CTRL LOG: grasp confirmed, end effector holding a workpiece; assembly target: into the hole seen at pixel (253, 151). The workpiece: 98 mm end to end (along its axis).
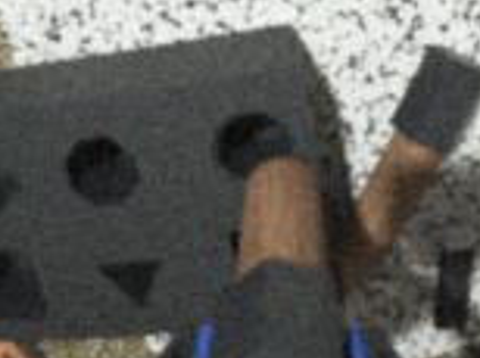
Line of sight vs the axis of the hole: 22°
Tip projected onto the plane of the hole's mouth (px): (283, 187)
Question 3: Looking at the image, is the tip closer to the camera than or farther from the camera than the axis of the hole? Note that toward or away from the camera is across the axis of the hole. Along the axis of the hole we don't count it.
Farther
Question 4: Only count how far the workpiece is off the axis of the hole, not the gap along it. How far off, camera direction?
11.3 mm too far from the camera.
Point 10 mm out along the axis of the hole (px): (251, 164)
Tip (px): (283, 190)
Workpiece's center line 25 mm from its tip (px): (282, 229)
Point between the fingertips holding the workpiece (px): (280, 335)
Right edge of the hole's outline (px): (289, 153)
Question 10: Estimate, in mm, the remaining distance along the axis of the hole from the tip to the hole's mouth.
Can't tell exactly at this size: probably 0 to 16 mm. A closer look would help.
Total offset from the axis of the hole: 14.8 mm
